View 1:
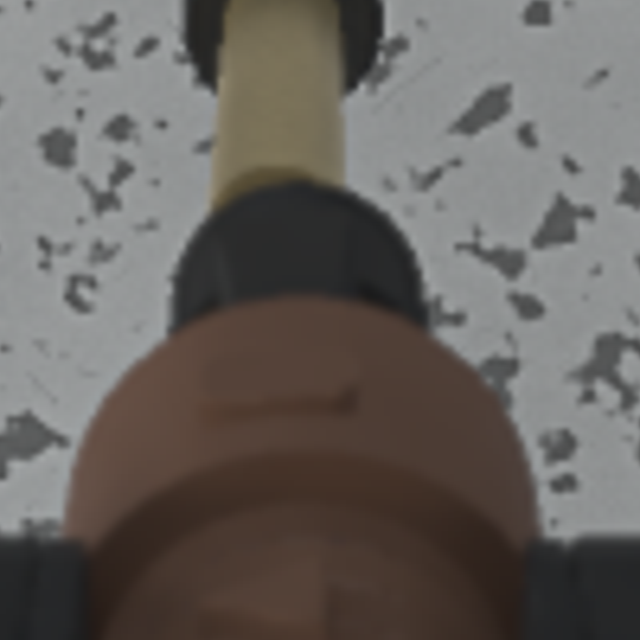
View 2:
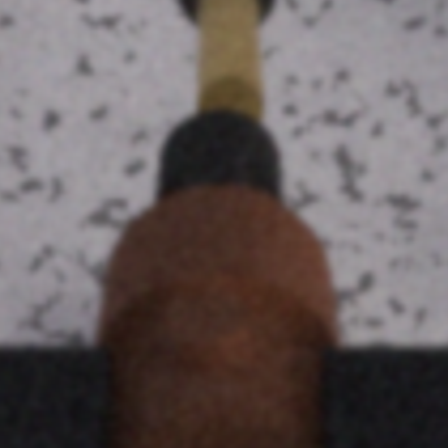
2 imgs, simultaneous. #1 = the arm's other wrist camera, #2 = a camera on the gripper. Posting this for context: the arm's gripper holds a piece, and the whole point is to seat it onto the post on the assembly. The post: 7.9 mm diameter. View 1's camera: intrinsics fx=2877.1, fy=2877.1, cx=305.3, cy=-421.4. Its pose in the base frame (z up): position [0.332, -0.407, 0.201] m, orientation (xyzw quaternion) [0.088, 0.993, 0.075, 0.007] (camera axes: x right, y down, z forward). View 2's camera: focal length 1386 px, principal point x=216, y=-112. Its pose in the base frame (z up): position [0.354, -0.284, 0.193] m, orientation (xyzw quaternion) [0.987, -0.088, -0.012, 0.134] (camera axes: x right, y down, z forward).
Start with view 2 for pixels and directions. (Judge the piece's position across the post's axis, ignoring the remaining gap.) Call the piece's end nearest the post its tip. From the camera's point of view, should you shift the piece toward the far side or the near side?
The near side
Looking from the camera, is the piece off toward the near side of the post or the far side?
Far side
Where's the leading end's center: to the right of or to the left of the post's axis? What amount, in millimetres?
left, 1 mm
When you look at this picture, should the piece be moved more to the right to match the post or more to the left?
right
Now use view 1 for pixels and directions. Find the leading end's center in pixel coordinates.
x=298, y=299
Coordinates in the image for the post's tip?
x=276, y=233
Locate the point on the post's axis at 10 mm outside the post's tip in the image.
x=274, y=307
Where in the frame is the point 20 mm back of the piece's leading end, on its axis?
x=300, y=480
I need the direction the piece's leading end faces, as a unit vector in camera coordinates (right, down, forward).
[-0.01, -0.15, 0.99]
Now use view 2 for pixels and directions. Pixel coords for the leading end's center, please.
x=219, y=163
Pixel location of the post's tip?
x=230, y=108
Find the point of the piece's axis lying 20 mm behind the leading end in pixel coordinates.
x=218, y=264
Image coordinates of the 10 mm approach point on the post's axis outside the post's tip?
x=231, y=148
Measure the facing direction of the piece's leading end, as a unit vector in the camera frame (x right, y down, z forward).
[0.01, -0.27, 0.96]
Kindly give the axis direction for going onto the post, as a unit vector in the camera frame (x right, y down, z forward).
[0.00, -0.27, 0.96]
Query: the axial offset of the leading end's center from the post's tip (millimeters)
11 mm
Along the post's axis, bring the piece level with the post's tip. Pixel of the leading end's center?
x=219, y=116
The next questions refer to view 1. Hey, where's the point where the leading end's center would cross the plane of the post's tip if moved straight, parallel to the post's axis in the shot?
x=298, y=216
